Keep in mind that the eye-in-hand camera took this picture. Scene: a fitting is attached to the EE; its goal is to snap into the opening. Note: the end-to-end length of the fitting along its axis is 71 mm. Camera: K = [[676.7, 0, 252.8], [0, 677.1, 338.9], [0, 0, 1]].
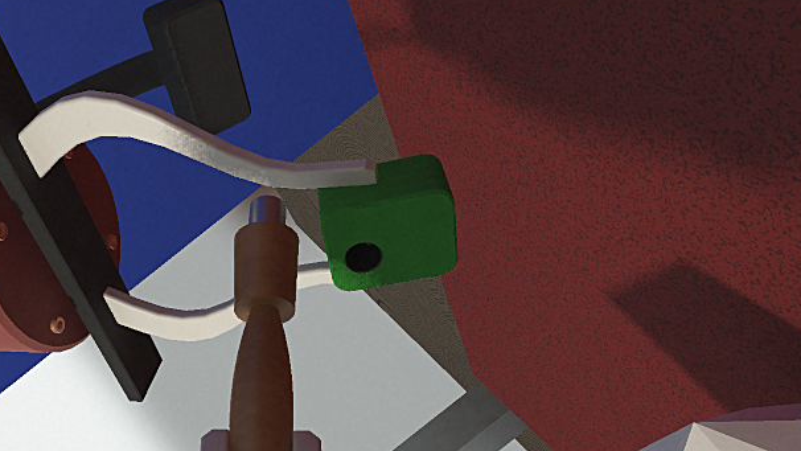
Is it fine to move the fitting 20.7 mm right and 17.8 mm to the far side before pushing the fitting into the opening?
No. Tilt the fitting's rear end 3 deg right and 17 deg to the near side, pivoting on its leading end. Then make that move, and slide it straight in.

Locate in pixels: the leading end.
(267, 206)

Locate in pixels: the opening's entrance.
(363, 258)

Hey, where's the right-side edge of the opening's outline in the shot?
(381, 256)

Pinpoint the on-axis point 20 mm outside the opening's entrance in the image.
(372, 315)

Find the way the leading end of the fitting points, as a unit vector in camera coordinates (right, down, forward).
[0.03, -0.88, 0.47]

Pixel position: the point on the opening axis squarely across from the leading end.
(364, 261)
